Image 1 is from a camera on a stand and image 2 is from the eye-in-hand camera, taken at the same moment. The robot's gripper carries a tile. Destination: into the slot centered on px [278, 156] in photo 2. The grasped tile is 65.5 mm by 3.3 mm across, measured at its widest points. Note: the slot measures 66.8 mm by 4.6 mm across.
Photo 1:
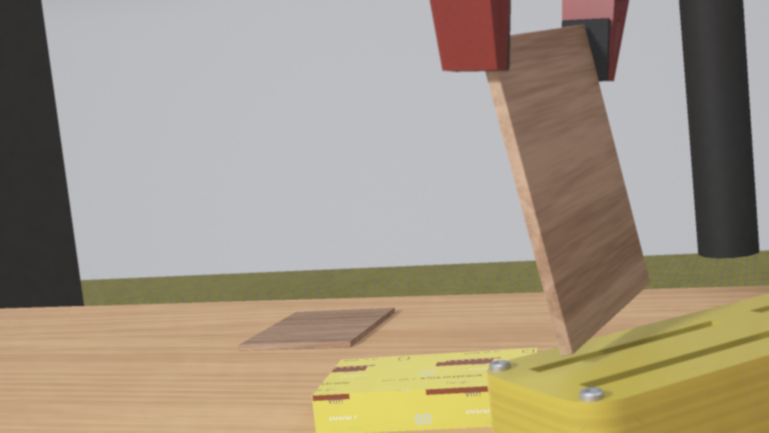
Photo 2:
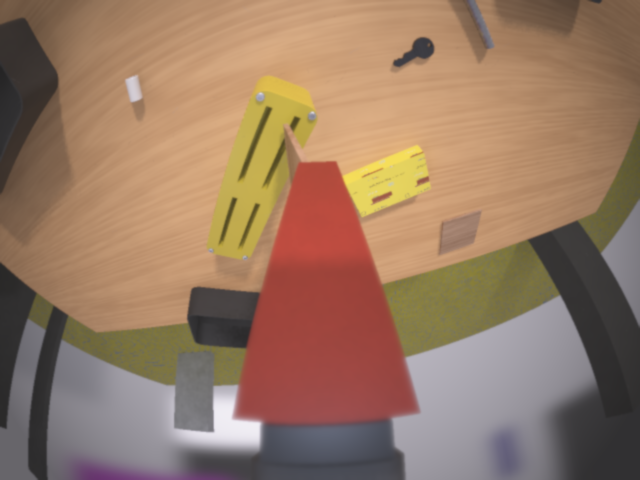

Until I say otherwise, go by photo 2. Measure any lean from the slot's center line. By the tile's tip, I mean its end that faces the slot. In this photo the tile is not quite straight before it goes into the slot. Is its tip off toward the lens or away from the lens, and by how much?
Away from the lens, 5°
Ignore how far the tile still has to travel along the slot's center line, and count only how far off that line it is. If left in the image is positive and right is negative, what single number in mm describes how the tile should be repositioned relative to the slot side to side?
+8.0 mm
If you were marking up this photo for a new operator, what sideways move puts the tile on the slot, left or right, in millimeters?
Left, 8.0 mm
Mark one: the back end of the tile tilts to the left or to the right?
right
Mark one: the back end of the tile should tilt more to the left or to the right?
left
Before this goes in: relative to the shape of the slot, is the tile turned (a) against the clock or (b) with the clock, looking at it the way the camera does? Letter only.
a
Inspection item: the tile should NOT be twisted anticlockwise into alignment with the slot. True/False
True
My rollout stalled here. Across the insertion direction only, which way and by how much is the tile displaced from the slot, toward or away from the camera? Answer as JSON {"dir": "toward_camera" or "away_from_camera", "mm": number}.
{"dir": "away_from_camera", "mm": 5.2}
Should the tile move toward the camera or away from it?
toward
